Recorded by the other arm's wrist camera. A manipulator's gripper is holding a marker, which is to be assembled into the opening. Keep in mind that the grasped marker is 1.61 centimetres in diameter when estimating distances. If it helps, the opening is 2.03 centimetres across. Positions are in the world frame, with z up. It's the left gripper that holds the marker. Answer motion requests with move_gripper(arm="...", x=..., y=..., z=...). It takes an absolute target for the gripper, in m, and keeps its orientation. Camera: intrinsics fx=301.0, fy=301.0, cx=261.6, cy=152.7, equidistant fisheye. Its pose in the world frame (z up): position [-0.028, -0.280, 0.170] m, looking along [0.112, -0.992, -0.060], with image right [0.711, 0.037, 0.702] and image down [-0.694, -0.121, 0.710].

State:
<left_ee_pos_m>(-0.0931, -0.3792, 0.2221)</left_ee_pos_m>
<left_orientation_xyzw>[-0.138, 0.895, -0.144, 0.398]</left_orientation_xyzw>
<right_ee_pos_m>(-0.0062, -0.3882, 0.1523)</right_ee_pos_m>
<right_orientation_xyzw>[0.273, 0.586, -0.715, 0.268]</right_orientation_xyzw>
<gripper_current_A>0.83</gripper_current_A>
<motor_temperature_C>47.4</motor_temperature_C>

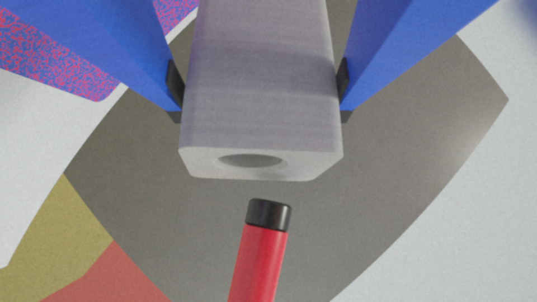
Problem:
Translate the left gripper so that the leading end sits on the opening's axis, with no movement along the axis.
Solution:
move_gripper(arm="left", x=-0.0964, y=-0.3610, z=0.2142)

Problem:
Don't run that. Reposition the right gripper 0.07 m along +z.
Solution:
move_gripper(arm="right", x=-0.0062, y=-0.3882, z=0.2223)
